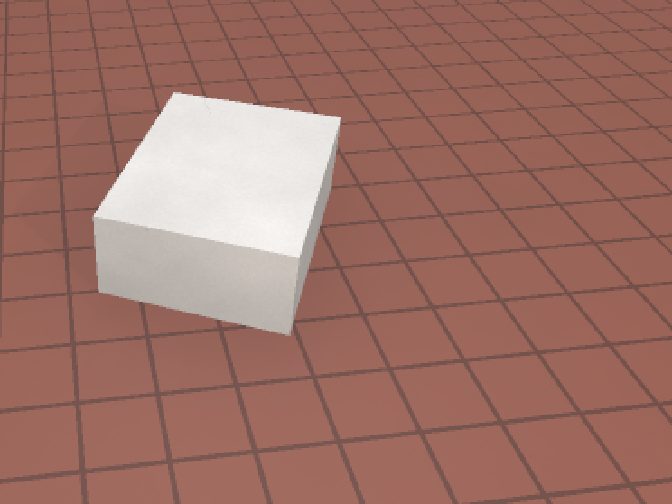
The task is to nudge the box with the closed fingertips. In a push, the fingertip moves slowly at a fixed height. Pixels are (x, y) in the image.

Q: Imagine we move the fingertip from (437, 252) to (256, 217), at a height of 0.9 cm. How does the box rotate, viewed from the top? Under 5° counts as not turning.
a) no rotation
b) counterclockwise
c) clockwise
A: a
